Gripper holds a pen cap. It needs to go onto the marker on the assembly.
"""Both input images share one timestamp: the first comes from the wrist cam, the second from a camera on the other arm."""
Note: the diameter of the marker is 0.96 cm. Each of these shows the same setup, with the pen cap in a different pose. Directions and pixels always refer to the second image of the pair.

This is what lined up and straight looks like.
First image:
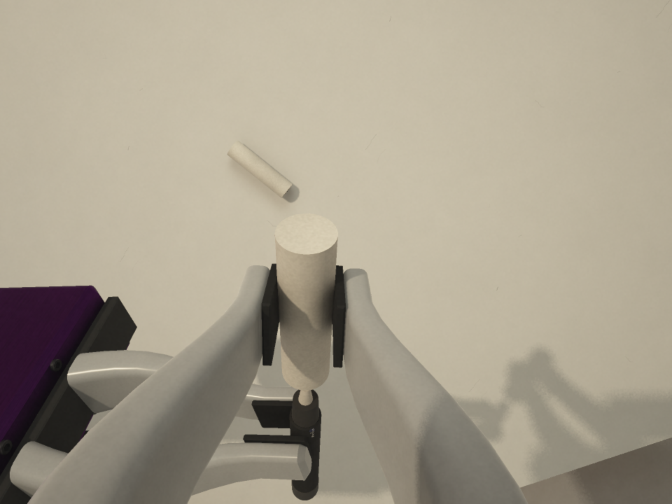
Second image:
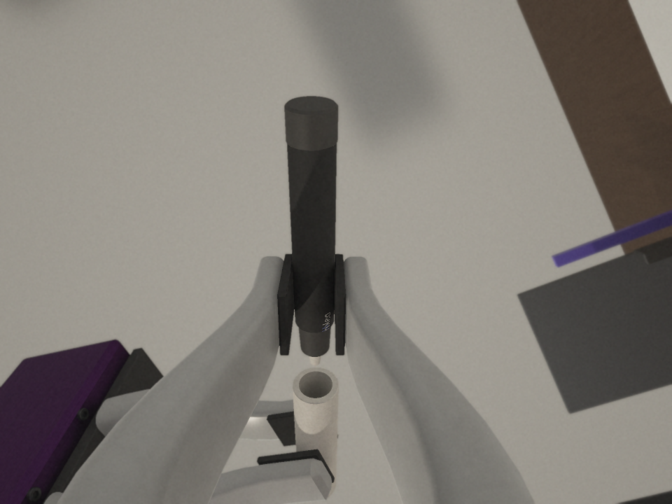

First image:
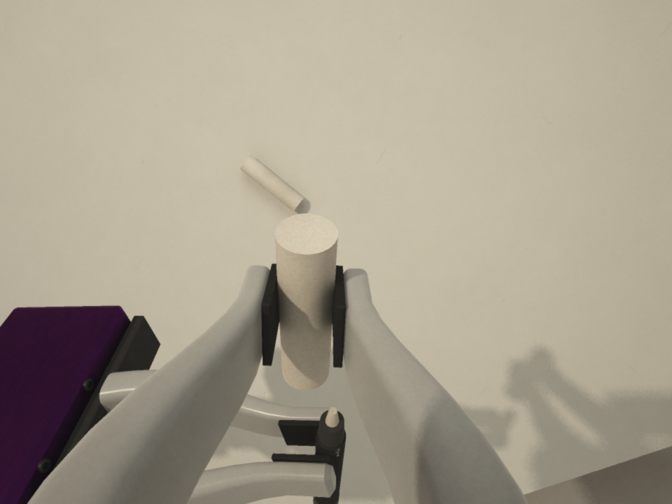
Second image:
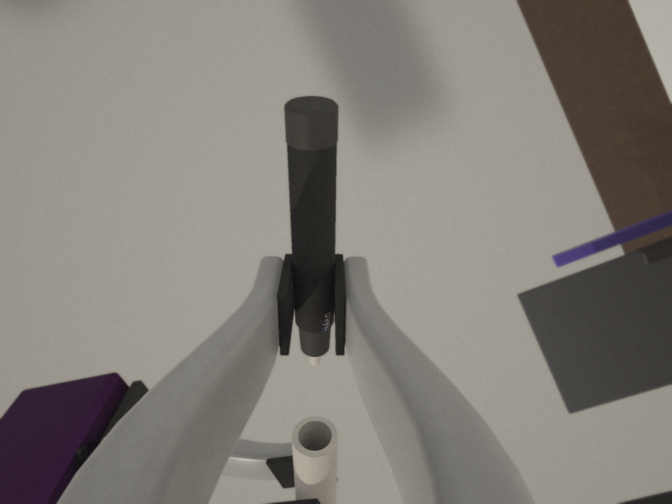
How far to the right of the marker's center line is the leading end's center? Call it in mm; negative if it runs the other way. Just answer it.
-0.5

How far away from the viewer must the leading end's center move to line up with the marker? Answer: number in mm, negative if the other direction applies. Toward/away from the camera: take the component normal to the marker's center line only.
+9.4

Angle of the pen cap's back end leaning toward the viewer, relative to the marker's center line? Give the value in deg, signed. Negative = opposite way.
0
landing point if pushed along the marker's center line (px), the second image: (314, 386)

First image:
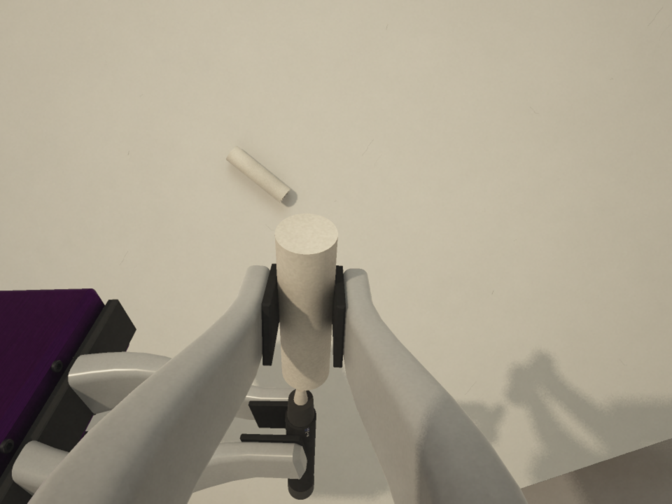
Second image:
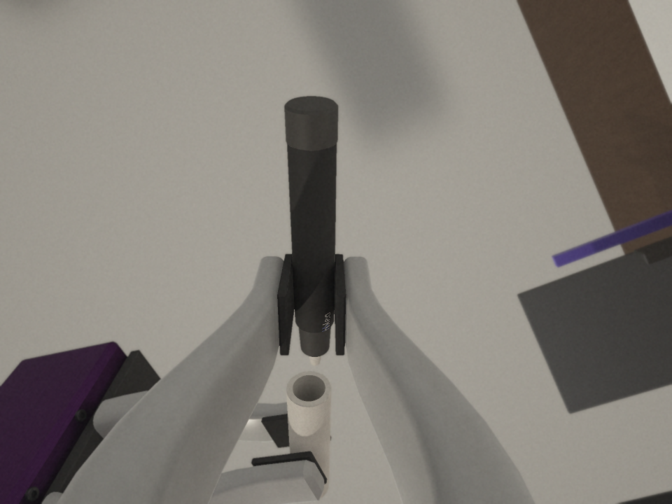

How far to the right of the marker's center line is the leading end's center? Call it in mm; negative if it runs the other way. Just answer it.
-2.2

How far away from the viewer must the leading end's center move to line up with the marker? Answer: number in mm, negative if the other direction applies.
-2.0

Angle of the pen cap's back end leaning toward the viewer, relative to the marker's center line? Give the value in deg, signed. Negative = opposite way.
0
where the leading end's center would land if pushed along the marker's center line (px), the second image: (308, 357)

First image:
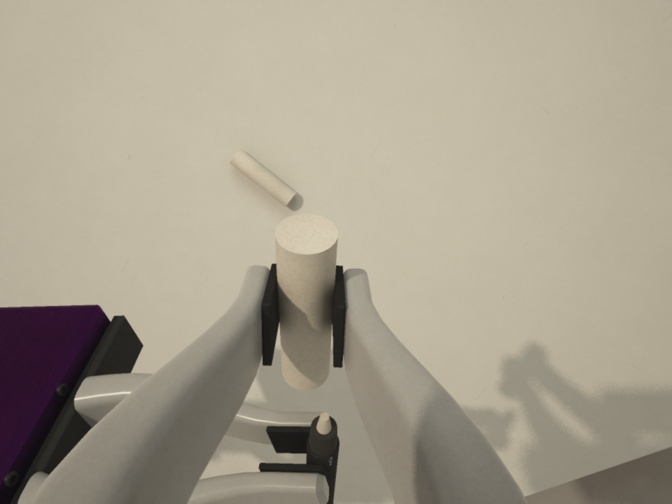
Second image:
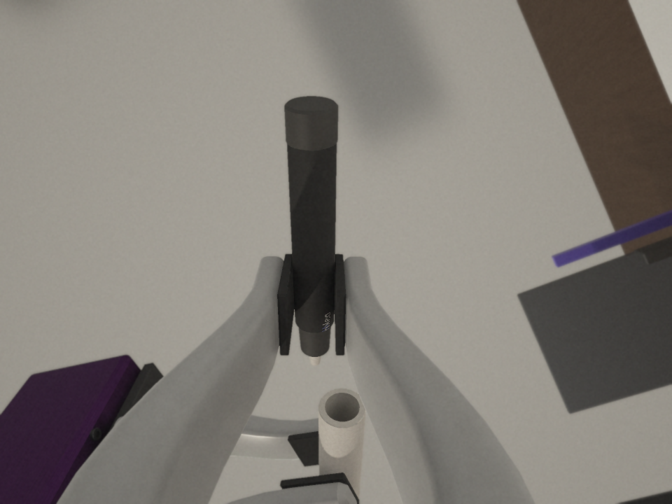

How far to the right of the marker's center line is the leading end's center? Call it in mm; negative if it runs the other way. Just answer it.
+8.3

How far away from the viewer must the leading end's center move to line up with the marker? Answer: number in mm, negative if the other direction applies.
+7.0

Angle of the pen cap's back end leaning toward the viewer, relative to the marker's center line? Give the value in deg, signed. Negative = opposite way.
0
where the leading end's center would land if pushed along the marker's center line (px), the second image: (343, 380)

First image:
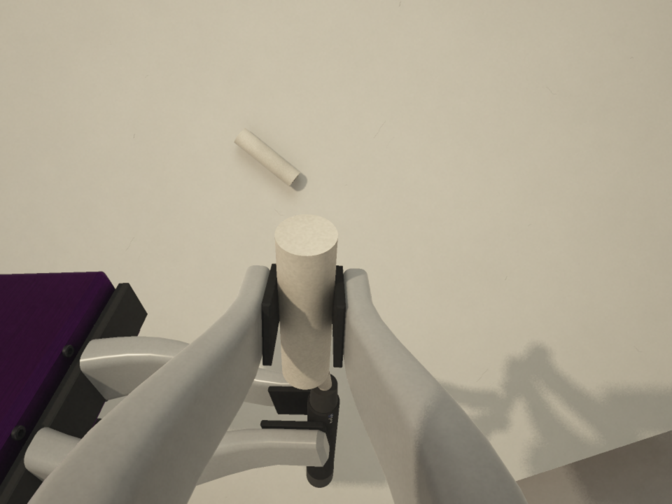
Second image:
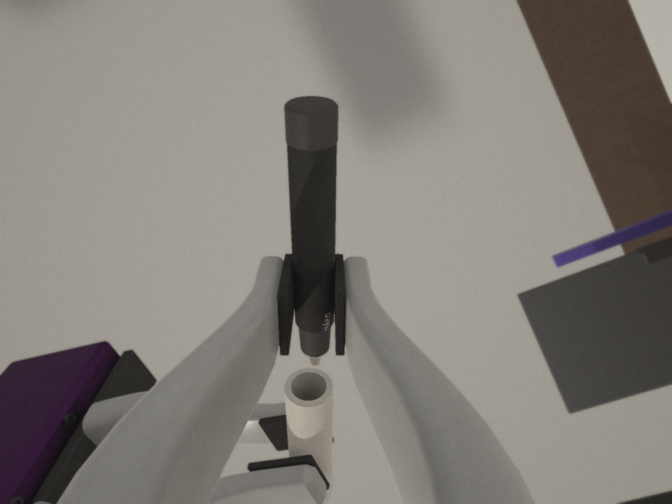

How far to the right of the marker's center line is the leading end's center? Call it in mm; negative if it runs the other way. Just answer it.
-2.1

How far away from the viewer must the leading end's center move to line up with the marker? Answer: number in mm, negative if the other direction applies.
+5.9

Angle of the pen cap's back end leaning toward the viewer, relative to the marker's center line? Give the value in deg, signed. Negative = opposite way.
0
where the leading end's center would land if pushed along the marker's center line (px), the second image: (308, 377)
